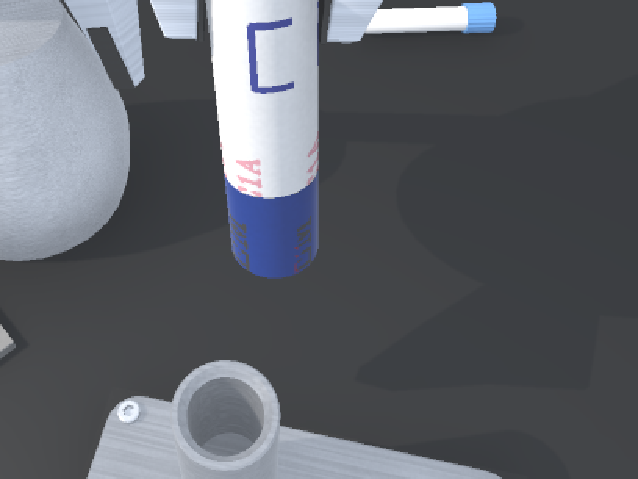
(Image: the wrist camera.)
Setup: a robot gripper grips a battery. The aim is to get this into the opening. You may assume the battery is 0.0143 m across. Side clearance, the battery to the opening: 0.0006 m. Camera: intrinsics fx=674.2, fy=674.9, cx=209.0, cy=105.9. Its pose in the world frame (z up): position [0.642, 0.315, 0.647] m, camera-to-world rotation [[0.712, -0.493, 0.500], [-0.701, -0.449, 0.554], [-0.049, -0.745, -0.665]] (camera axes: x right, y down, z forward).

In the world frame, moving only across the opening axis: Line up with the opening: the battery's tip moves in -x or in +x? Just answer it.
-x

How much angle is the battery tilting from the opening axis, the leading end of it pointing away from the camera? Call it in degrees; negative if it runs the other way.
-6

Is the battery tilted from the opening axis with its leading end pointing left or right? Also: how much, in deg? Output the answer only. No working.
3 deg right

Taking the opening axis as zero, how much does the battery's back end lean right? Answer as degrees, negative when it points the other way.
-3

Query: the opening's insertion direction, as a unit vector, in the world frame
[0.00, 0.00, -1.00]

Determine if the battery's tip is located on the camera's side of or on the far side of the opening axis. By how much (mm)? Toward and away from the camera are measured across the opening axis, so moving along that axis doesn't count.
9.9 mm to the far side

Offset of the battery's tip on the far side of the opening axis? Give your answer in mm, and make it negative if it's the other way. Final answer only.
9.9

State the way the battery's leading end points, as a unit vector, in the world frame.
[-0.04, -0.10, -0.99]
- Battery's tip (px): [274, 245]
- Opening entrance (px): [225, 411]
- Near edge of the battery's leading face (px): [276, 279]
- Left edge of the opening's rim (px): [185, 411]
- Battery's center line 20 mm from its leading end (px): [270, 154]
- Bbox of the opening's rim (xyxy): [186, 373, 264, 452]
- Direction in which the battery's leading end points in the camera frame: [0.09, 0.80, 0.59]
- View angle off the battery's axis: 42 deg
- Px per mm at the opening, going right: 5.1
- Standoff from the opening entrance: 39.9 mm
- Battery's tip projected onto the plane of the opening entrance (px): [271, 363]
